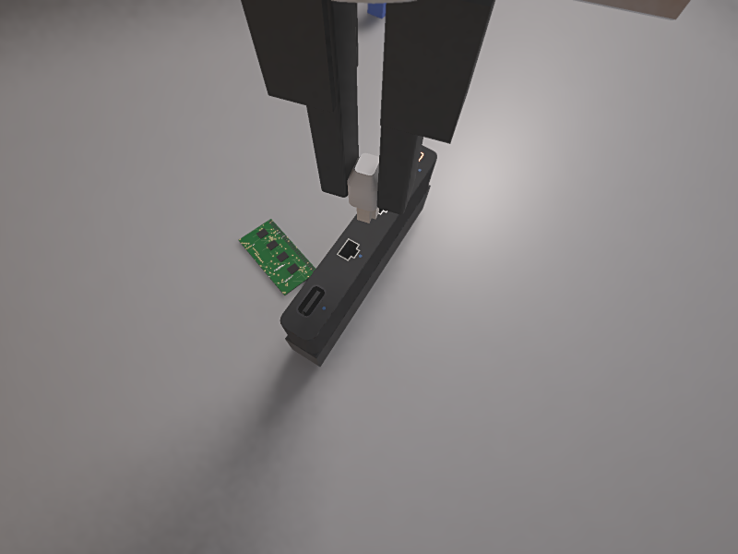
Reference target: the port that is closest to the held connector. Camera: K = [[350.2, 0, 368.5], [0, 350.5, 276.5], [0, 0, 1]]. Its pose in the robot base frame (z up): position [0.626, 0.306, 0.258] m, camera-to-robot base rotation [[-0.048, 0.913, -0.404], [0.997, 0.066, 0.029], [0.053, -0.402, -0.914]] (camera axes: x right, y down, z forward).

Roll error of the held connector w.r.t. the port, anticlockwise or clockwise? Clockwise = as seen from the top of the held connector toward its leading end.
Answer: Anticlockwise

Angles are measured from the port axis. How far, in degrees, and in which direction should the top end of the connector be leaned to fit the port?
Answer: 2° to the right

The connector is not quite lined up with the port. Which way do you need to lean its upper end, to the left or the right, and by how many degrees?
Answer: To the right, 2°

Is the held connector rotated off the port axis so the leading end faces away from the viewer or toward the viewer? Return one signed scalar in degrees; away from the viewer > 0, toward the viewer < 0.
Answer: 0

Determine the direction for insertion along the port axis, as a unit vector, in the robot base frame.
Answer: [0.00, 0.00, -1.00]

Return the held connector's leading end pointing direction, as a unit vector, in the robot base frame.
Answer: [0.00, 0.04, -1.00]
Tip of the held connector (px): (367, 212)
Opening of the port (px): (348, 249)
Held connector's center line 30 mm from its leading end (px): (367, 173)
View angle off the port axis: 28 deg
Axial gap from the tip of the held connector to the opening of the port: 39.5 mm
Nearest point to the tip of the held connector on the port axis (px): (348, 212)
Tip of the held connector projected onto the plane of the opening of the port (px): (364, 249)
